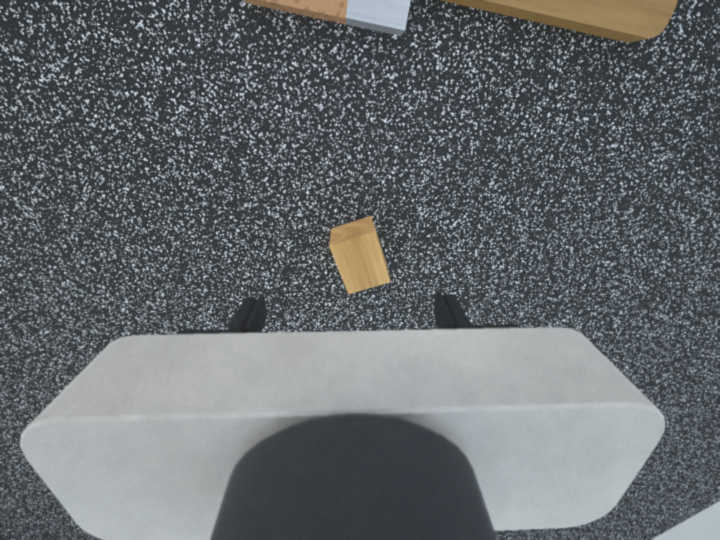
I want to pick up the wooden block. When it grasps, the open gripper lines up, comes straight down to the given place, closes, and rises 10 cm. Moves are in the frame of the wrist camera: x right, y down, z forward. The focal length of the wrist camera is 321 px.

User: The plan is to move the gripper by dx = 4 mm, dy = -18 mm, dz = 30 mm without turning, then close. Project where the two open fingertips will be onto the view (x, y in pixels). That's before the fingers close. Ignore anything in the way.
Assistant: (290, 265) and (428, 263)

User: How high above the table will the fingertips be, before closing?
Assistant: 29 mm

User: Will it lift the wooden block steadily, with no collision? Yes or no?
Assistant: No

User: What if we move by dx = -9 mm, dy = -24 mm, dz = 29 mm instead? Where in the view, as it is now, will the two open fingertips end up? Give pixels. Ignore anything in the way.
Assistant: (265, 254) and (405, 253)

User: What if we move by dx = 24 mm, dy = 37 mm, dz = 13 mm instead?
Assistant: (322, 379) and (476, 375)

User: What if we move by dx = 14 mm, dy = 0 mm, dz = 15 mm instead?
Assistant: (304, 301) and (455, 299)
